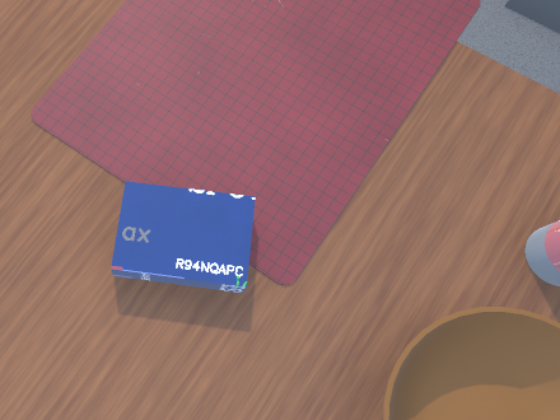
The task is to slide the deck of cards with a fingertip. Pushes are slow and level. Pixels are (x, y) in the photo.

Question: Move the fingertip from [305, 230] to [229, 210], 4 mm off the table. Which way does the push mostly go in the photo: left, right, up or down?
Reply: left

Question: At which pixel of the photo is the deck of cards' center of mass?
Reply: [183, 236]

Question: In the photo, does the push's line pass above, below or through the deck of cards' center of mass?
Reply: Above it

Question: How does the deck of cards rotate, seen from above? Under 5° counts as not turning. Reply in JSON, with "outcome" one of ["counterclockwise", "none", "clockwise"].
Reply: {"outcome": "counterclockwise"}
